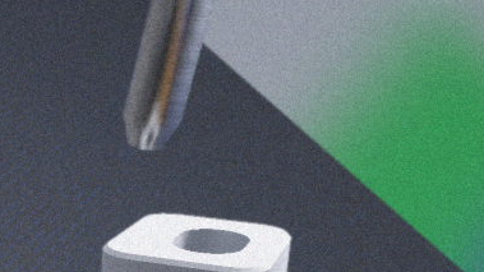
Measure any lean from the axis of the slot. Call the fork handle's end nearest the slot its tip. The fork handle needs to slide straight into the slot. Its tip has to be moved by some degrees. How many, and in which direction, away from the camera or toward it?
3 degrees, toward the camera.

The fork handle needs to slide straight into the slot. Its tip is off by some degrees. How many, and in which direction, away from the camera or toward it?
3 degrees, away from the camera.

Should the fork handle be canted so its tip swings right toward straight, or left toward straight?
Right

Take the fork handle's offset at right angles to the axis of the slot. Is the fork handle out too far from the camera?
Yes

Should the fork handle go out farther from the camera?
No

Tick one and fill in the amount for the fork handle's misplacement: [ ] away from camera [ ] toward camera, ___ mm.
Away from camera, 7.6 mm

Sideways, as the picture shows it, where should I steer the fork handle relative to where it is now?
Further right

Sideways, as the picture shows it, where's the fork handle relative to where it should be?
Too far left

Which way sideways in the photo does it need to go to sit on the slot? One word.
right
